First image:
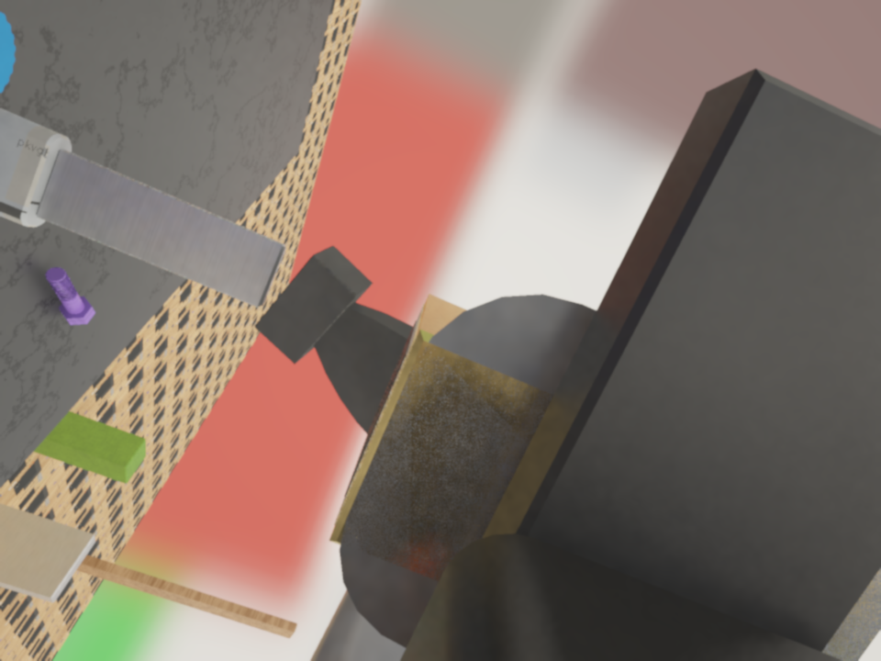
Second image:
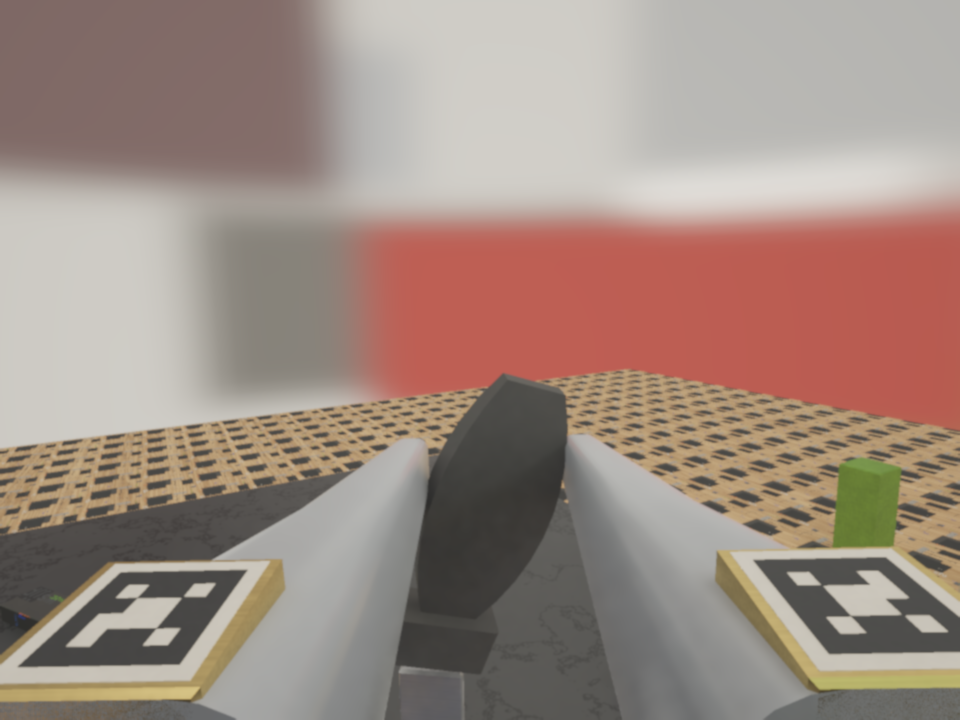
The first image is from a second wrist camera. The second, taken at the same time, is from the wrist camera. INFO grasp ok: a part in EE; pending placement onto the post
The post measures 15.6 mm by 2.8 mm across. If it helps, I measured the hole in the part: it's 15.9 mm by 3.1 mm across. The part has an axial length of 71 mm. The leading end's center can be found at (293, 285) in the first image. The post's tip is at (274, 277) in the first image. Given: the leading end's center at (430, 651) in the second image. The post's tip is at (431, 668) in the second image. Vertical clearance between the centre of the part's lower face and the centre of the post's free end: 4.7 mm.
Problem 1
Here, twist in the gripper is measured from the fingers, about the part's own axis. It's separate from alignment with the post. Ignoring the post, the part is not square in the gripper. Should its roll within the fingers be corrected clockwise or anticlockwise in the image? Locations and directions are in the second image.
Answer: Clockwise
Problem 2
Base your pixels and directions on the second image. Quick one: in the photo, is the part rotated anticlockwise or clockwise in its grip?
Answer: It's rotated anticlockwise in its grip.
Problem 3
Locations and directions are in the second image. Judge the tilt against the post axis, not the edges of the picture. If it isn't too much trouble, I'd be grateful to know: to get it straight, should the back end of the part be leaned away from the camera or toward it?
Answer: Away
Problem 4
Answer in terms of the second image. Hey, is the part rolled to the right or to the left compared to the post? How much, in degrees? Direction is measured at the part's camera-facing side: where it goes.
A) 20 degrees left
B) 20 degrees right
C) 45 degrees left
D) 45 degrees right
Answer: B
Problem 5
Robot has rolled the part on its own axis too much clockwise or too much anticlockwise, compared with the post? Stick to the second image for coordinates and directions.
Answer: anticlockwise
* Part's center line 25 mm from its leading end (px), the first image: (372, 360)
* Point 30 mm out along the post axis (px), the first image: (395, 328)
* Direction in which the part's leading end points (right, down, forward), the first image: [-0.72, -0.69, -0.09]
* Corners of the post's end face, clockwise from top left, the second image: (402, 664), (461, 668), (459, 673), (401, 668)
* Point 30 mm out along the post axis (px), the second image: (427, 552)
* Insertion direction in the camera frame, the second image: [0.01, 0.99, 0.15]
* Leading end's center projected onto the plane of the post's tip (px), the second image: (431, 668)
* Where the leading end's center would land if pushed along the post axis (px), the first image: (273, 277)
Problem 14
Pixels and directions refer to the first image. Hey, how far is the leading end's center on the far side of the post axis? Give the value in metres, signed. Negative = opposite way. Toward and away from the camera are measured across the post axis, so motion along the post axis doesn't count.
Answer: 0.000
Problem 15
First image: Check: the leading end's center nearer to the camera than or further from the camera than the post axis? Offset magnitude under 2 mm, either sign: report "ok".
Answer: ok
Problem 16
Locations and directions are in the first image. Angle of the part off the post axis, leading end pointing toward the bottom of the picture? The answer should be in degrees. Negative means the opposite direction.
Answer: -21
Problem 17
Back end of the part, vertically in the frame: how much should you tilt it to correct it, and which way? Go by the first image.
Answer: 21°, up
